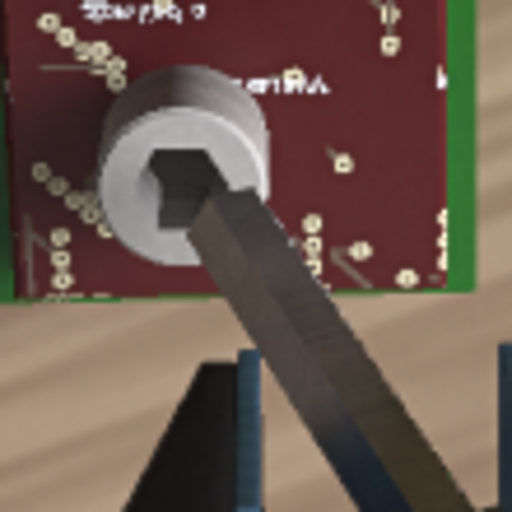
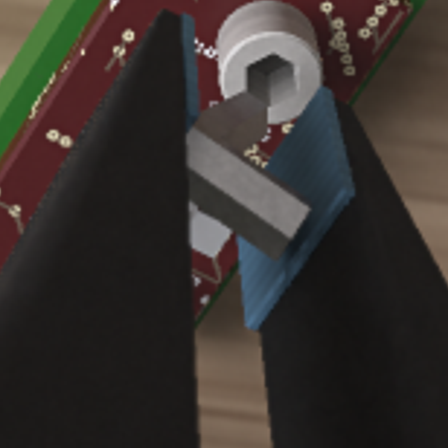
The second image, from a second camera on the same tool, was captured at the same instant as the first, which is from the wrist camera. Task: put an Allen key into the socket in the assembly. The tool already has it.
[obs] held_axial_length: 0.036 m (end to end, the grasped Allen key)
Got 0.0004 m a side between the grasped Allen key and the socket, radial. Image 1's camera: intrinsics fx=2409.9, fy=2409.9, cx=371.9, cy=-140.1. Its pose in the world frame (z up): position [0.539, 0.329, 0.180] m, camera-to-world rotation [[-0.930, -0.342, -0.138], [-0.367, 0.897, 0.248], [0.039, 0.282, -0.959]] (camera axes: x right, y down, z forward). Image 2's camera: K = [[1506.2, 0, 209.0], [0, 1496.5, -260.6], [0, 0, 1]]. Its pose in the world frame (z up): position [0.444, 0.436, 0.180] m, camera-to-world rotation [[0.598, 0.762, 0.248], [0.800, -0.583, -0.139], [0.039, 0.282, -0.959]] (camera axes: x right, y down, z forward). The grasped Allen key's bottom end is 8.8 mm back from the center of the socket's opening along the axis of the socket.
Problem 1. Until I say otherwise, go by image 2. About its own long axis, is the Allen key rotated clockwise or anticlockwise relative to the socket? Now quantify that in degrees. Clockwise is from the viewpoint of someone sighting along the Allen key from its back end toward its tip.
0°
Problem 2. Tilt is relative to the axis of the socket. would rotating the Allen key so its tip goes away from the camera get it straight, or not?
no
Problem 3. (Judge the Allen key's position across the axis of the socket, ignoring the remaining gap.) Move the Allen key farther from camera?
Yes
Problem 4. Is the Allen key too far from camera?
No
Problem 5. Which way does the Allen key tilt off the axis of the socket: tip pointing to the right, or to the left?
Right
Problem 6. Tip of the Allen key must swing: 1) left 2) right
1
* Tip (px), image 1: (227, 220)
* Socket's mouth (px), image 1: (180, 189)
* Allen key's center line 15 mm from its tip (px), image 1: (323, 368)
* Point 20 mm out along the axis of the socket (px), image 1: (168, 325)
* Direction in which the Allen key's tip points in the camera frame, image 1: [-0.43, -0.48, 0.76]
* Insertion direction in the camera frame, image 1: [-0.04, -0.28, 0.96]
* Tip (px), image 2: (243, 118)
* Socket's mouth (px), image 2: (272, 80)
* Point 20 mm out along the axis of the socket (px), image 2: (287, 178)
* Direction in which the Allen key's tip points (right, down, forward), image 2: [0.18, 0.15, 0.97]
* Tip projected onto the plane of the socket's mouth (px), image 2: (239, 78)
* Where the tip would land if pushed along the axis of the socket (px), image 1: (229, 166)
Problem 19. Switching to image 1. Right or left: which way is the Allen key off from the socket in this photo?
It's off to the right.
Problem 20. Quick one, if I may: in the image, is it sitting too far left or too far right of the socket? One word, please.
right
